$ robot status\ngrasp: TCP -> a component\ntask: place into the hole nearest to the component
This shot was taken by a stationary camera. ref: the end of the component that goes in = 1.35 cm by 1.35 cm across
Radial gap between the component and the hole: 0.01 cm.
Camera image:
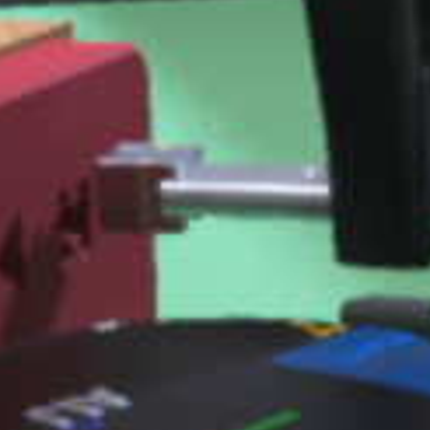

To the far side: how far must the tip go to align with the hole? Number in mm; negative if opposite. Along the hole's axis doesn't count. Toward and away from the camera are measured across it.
1

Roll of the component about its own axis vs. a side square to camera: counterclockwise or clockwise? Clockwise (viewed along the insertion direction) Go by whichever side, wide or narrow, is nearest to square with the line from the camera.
Counterclockwise

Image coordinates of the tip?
x=108, y=187

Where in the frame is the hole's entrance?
x=75, y=222

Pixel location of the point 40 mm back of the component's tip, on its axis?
x=300, y=193

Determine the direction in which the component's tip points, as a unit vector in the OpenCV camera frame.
[-0.92, -0.11, 0.36]

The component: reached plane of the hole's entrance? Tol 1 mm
No

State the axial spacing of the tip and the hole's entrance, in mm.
7 mm

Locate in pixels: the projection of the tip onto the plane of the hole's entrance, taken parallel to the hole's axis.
x=74, y=185

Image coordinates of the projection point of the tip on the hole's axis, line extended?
x=109, y=224

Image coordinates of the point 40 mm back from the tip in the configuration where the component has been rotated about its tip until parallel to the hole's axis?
x=301, y=196
